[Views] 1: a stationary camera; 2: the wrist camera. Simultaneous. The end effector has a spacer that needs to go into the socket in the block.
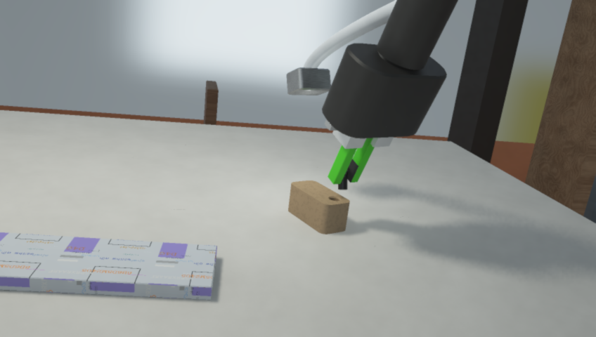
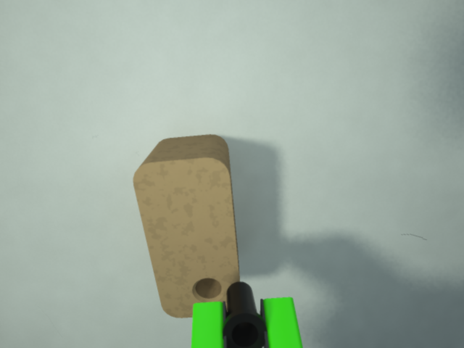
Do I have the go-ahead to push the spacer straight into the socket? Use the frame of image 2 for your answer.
No. Tilt the spacer's tail end 16 deg away from the camera, pivoting on its tip. Shift the spacer 11.5 mm left and 5.2 mm away from the camera. Then slide it straight in.
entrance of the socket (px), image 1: [334, 198]
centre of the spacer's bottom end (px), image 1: [342, 189]
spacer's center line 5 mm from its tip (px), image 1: [342, 184]
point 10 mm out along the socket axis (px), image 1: [336, 188]
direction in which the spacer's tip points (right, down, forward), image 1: [0.00, 1.00, 0.06]
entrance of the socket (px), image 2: [208, 290]
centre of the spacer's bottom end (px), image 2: [239, 294]
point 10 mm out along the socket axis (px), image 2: [206, 312]
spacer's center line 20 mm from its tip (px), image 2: [244, 331]
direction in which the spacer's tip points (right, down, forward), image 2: [-0.03, -0.10, 0.99]
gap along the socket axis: 6.9 mm
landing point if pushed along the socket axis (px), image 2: [238, 280]
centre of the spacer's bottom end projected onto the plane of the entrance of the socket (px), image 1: [341, 195]
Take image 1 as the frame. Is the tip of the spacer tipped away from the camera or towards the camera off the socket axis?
towards
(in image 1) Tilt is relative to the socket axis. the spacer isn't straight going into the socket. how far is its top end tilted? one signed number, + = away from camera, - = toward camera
+13°
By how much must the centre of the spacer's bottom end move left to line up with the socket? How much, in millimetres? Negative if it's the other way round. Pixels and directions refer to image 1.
6.5
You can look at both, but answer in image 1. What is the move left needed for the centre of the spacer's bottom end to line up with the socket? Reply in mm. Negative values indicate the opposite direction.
6.5
